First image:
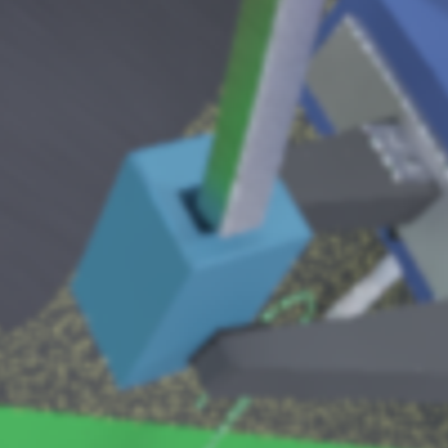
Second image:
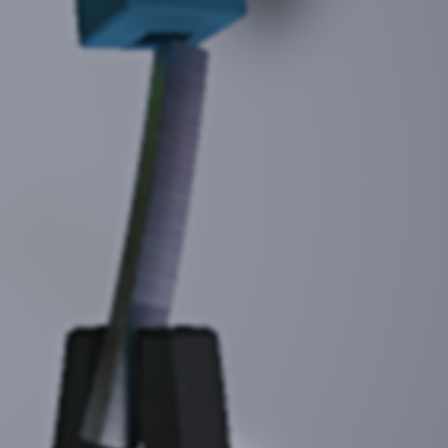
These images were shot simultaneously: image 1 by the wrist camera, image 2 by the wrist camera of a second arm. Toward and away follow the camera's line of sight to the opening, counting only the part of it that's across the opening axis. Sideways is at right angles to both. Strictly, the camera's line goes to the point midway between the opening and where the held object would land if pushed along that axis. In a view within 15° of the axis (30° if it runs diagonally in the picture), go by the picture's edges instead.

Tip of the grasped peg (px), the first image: (228, 214)
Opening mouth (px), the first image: (211, 206)
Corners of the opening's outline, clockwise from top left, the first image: (174, 190), (221, 177), (247, 223), (200, 236)
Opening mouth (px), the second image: (162, 39)
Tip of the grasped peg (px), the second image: (181, 50)
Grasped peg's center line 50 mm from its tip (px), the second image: (138, 319)
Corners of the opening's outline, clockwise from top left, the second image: (130, 45), (150, 31), (195, 33), (173, 47)
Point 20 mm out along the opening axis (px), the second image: (172, 146)
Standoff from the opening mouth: 2.1 mm
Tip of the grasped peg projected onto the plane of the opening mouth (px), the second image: (180, 39)
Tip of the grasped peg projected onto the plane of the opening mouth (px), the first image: (224, 221)
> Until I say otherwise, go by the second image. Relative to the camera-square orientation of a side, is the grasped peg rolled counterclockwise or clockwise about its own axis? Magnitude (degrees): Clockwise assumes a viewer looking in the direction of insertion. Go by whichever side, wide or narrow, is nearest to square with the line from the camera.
Hard to tell from this view: probably between 38° clockwise and 5° clockwise. A closer look or another angle would help.
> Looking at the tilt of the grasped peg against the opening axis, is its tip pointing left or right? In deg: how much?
Right, 12°
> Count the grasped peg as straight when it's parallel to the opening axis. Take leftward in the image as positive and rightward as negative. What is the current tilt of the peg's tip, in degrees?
-12°
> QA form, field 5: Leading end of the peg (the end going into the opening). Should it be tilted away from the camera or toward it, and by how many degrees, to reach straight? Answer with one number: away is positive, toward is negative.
-7°
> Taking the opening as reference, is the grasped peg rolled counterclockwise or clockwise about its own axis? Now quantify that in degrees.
0°
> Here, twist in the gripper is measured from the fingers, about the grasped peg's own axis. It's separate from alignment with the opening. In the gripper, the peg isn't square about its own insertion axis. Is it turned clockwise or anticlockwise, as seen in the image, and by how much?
anticlockwise, 19°
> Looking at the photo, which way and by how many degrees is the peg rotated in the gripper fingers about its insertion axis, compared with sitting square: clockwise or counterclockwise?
counterclockwise, 19°
